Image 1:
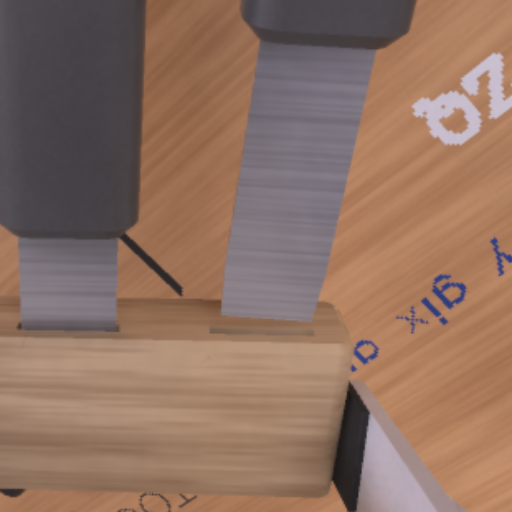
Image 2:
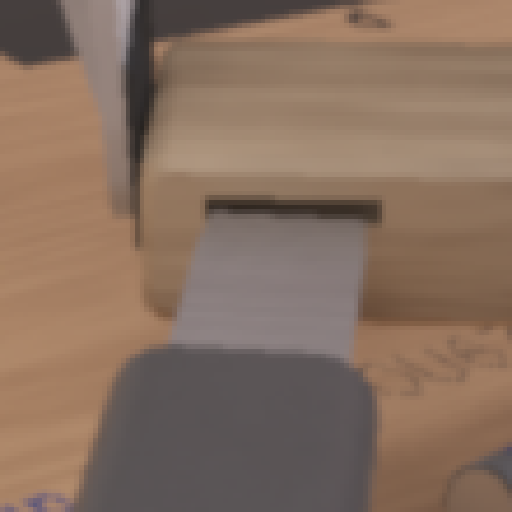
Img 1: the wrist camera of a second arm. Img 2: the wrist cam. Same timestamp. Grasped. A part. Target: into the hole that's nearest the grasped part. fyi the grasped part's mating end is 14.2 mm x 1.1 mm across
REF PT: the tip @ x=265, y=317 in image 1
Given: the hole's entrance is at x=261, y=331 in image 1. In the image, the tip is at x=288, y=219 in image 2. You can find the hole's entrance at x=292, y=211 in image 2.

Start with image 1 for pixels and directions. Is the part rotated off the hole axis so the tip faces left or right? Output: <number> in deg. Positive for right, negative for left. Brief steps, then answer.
Tip at x=265, y=317
30 mm back along its center line: x=303, y=119
If it were straight, that would be at x=289, y=114
The difference has a component of 14.6 px right
At about 7.85 px/mm, that's 14.6 / 7.85 = 1.9 mm
Its back end leans asin(1.9 / 30) = 4° that way, so its tip points left
So: -4
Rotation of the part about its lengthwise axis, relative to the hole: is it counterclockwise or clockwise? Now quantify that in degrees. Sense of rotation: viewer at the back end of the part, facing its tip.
Clockwise, 1 degree
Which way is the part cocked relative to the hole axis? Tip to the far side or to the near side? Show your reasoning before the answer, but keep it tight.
If it were straight, the part would be seen about 63° from end-on
It's seen about 60° from end-on
Its back end leans 63 - 60 = 3° to the near side, so its tip points to the far side
So: Far side
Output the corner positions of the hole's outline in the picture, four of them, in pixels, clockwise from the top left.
x=208, y=326, x=312, y=328, x=315, y=335, x=210, y=333
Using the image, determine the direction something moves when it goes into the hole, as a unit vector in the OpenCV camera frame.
[0.01, 0.84, 0.54]
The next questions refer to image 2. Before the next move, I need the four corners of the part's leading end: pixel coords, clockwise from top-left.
x=212, y=212, x=364, y=220, x=364, y=225, x=212, y=218
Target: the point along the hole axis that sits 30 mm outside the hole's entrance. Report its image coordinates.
x=282, y=375
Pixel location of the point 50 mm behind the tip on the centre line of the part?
x=232, y=477
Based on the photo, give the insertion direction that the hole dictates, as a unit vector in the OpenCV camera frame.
[0.08, -0.59, 0.81]
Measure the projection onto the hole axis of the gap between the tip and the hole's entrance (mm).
2.5 mm
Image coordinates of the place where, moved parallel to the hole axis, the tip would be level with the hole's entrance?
x=289, y=206
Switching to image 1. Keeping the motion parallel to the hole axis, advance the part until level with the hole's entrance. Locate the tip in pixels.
x=264, y=332
